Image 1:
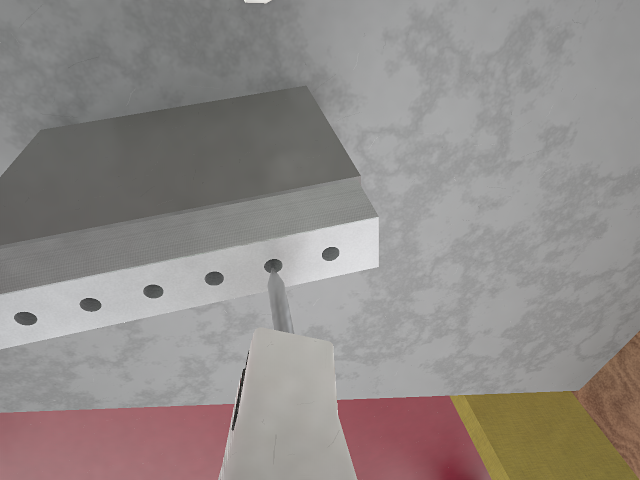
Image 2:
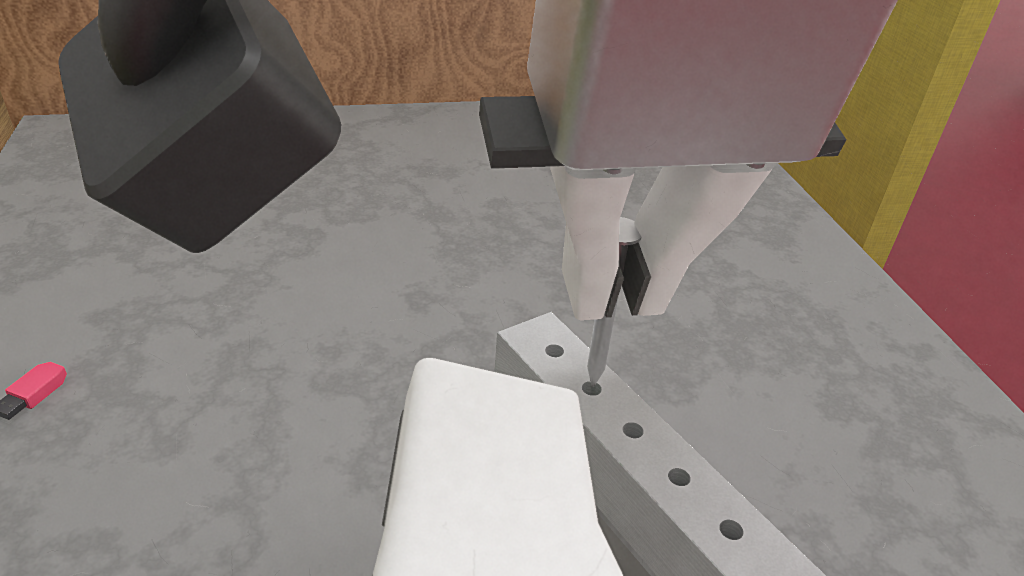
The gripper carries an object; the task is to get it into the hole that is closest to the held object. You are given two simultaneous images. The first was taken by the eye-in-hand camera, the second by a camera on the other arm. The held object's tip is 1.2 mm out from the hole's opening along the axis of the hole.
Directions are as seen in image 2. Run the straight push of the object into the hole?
Yes. It's lined up and straight, so guide it straight in.
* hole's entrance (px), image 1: (273, 266)
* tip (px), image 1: (272, 268)
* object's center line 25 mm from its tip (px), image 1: (282, 320)
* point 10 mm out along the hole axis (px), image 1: (276, 284)
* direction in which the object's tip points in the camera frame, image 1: [-0.21, -0.60, 0.78]
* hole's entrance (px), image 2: (591, 388)
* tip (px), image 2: (592, 386)
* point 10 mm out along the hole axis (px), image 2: (595, 366)
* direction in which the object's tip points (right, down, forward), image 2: [-0.06, 0.79, 0.61]
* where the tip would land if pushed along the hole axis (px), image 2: (592, 389)
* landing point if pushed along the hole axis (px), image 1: (272, 266)
